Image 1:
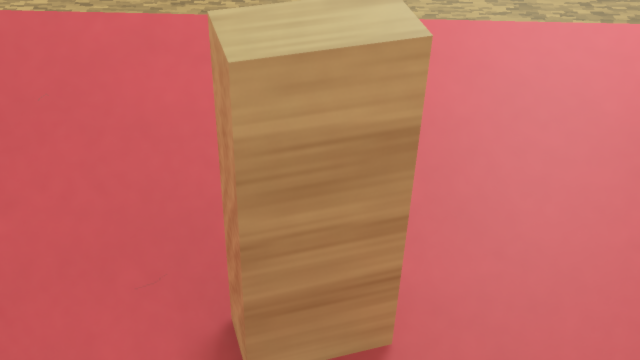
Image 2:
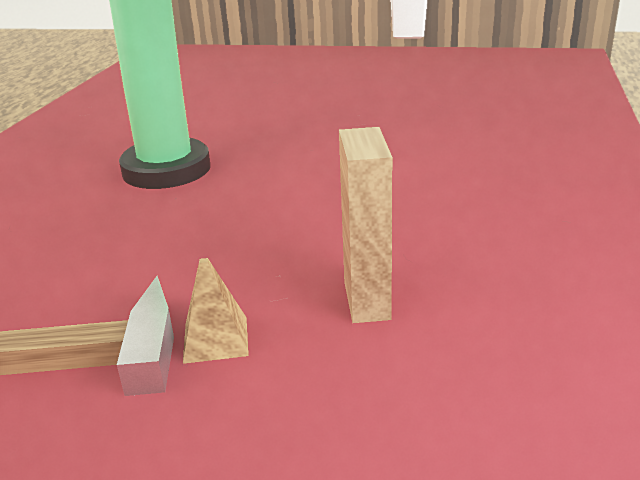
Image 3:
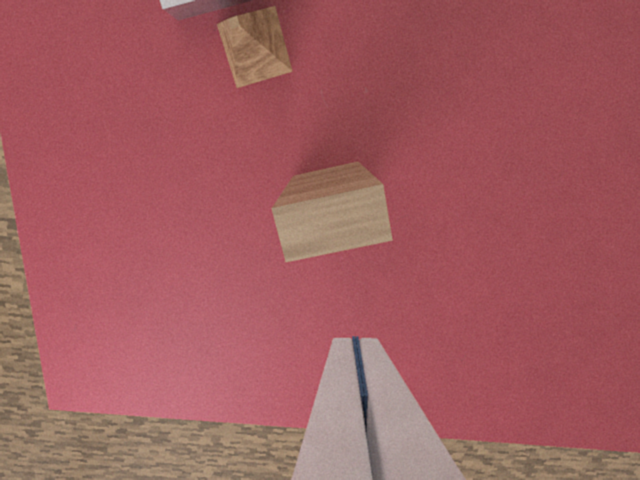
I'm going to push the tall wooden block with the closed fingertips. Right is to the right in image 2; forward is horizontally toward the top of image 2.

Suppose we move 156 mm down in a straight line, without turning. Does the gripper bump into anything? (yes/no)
yes
